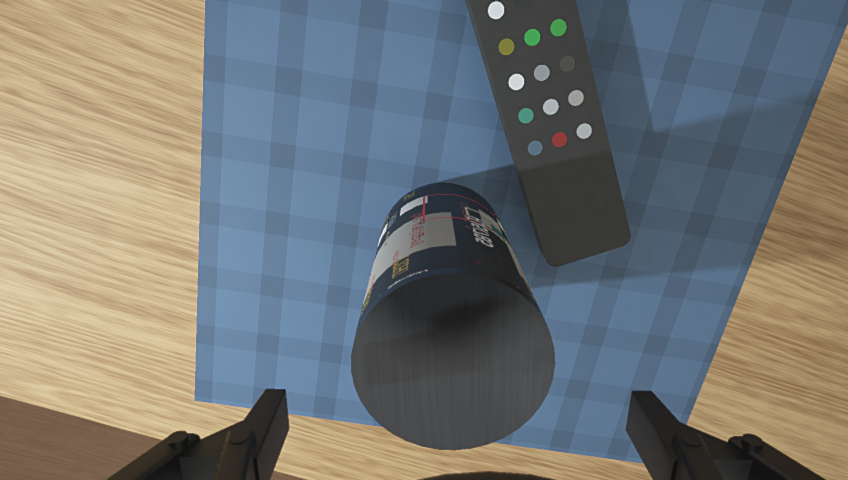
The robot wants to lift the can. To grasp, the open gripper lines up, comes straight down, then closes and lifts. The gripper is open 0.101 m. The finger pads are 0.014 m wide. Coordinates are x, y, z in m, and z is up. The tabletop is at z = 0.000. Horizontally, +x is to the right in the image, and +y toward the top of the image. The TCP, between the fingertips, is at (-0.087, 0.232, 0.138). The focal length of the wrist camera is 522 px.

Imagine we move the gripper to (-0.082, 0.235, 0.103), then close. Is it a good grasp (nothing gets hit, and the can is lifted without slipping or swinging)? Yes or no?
Yes

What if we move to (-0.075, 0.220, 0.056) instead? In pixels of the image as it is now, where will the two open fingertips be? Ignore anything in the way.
(362, 315) and (586, 316)

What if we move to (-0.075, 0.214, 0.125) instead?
(340, 429) and (644, 431)

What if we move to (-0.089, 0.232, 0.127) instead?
(289, 387) and (609, 389)
